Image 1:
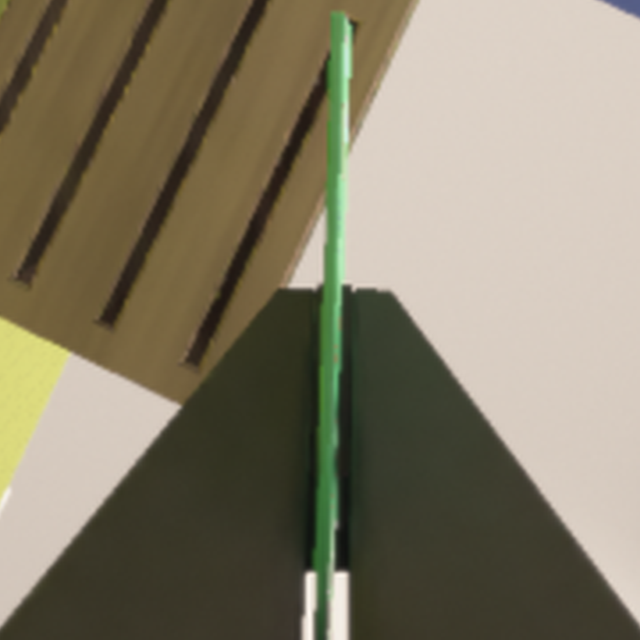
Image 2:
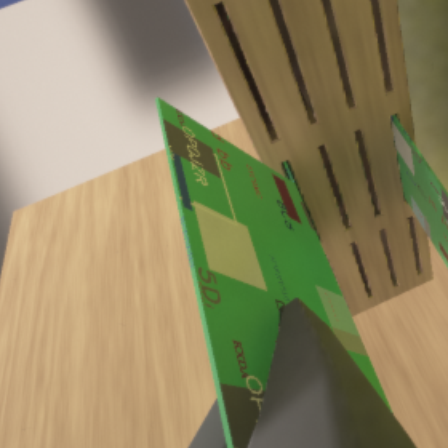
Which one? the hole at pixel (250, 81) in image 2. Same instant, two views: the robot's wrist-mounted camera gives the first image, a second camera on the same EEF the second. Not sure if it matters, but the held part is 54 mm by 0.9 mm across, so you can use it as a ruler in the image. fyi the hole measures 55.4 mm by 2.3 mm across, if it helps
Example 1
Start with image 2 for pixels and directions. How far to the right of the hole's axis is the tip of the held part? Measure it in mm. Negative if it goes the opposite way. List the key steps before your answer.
Tip at (233, 146), hole at (250, 81)
Gap along the axis ≈ 20.8 mm
Pushed straight in, it lands at (217, 98)
Its miss has a component of 37.1 px to the left
Scale that way ≈ 3.43 px/mm
Offset = 37.1 / 3.43 = 10.8 mm
Final answer: -10.8
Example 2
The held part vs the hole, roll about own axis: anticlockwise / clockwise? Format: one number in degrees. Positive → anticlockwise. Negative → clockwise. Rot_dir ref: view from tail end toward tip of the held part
24
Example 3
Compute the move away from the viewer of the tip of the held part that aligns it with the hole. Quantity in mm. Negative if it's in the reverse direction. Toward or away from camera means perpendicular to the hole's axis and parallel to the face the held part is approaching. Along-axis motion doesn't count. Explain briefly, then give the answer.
Tip at (233, 146), hole at (250, 81)
Gap along the axis ≈ 20.8 mm
Pushed straight in, it lands at (217, 98)
Its miss has a component of 4.9 px away from the viewer
Scale that way ≈ 2.62 px/mm
Offset = 4.9 / 2.62 = 1.9 mm
Final answer: -1.9
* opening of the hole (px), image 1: (273, 188)
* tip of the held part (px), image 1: (341, 232)
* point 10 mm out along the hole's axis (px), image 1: (268, 196)
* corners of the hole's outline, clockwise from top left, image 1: (345, 16), (358, 23), (198, 368), (184, 361)
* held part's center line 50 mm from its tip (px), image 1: (335, 318)
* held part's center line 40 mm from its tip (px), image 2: (276, 270)
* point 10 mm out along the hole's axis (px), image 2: (259, 102)
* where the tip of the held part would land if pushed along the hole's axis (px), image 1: (343, 211)
